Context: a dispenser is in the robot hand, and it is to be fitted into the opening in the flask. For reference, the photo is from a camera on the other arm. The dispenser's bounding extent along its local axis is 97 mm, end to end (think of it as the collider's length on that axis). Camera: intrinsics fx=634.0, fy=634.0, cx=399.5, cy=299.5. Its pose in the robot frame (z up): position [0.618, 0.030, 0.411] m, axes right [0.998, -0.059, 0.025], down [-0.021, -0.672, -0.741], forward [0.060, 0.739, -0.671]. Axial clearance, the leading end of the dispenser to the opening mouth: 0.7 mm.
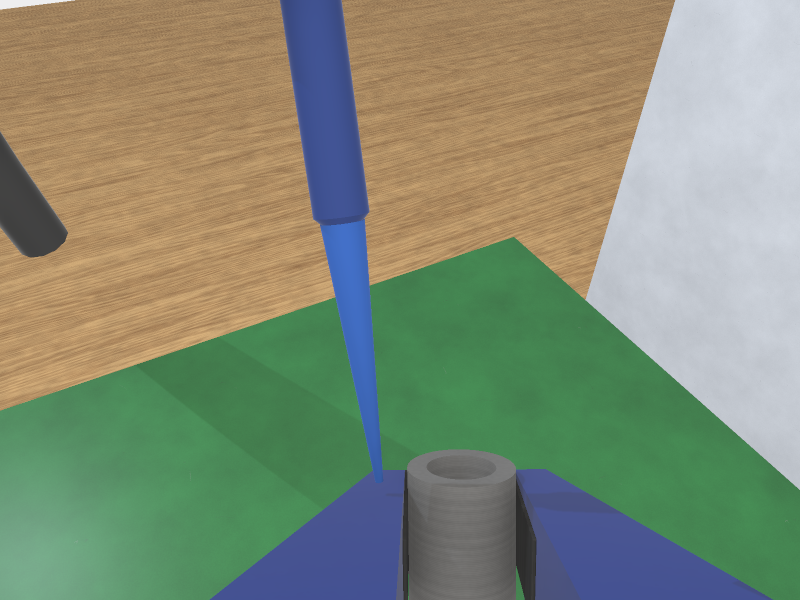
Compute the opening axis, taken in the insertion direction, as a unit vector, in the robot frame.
[0.00, -0.61, -0.80]

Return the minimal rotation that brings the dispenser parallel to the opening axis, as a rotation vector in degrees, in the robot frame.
[-7, 5, -4]

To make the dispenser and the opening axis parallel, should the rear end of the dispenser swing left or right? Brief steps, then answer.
Tip at (379, 481)
50 mm back along its center line: (335, 176)
If it were straight, that would be at (373, 175)
The difference has a component of 33.3 px left
At about 6.5 px/mm, that's 33.3 / 6.5 = 5.1 mm
Its rear end leans asin(5.1 / 50) = 6° that way, so its tip points right
=> right

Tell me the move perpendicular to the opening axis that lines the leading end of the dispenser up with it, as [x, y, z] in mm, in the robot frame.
[14.8, 5.7, -4.4]

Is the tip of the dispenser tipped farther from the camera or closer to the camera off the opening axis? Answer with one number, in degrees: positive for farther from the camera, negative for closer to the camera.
8

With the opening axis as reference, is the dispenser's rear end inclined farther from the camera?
no

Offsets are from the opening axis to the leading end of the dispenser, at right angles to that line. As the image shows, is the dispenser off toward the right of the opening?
No

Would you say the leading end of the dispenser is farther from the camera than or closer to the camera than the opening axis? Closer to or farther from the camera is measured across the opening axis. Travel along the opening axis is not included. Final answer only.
closer

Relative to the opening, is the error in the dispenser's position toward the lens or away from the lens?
Toward the lens

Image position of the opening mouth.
(461, 466)

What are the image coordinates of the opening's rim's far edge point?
(459, 455)

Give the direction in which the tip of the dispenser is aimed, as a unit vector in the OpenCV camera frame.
[0.12, 0.97, 0.22]

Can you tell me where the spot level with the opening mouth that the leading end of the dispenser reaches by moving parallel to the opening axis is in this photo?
(379, 485)

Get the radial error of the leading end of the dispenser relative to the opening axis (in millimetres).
16.5
